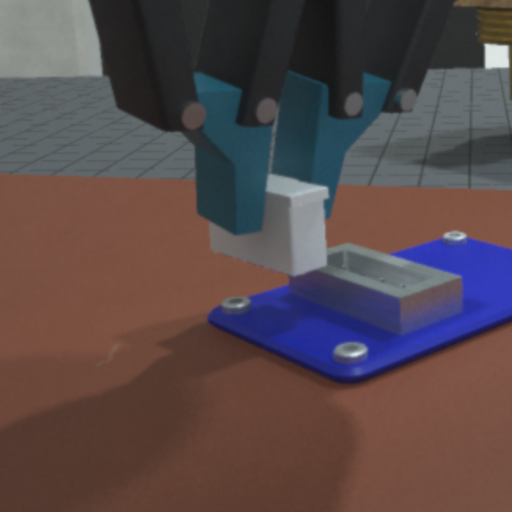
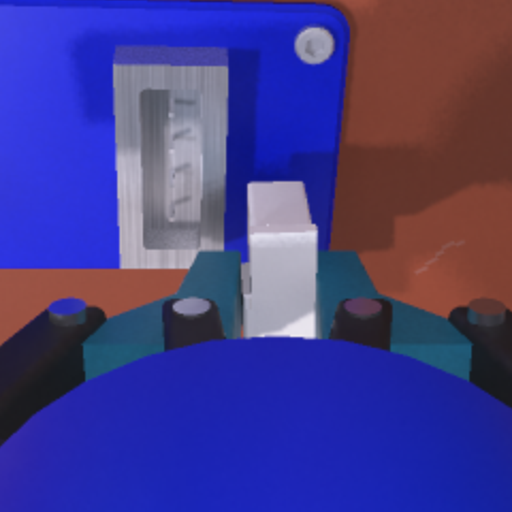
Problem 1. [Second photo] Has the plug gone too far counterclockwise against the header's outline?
Yes

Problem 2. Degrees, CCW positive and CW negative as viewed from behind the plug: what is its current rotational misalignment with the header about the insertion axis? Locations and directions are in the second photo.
3°

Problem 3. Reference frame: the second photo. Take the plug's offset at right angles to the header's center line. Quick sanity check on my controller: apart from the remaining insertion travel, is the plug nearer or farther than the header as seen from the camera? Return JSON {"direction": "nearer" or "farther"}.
{"direction": "farther"}

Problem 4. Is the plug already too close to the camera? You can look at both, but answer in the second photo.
No

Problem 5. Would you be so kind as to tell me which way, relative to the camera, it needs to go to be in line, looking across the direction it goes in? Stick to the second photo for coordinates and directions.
Toward the camera

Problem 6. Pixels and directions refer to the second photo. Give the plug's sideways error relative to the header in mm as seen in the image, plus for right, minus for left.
+15 mm
